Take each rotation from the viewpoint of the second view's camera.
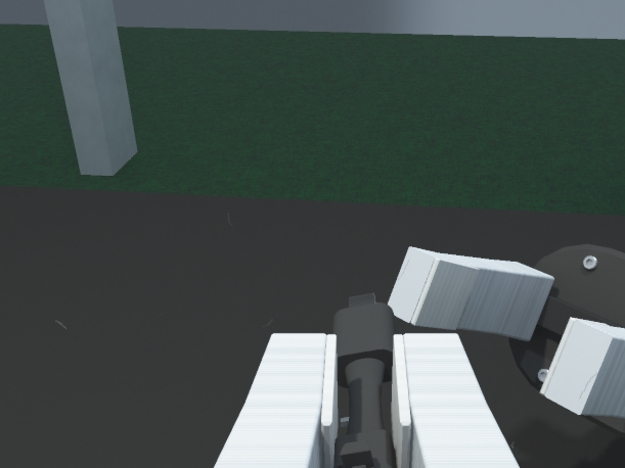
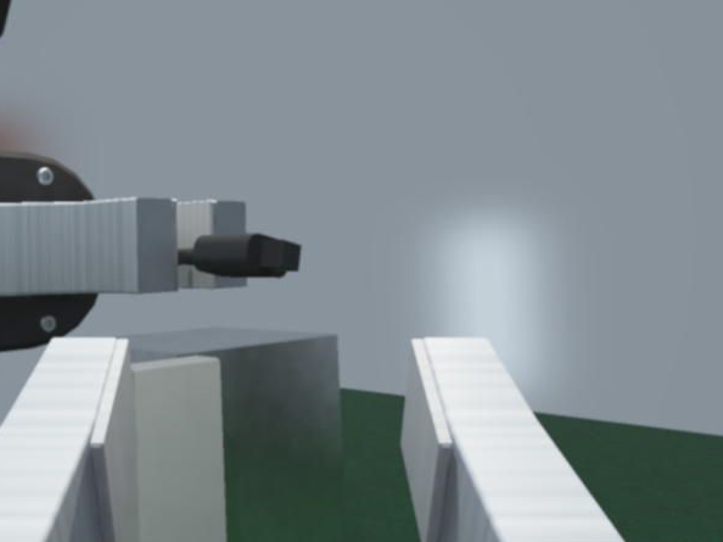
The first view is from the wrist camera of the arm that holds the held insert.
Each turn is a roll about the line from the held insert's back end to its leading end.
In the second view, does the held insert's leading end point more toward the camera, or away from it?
Toward
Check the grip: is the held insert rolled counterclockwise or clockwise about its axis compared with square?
Clockwise
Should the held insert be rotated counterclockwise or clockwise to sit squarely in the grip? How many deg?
Counterclockwise, 12.0°
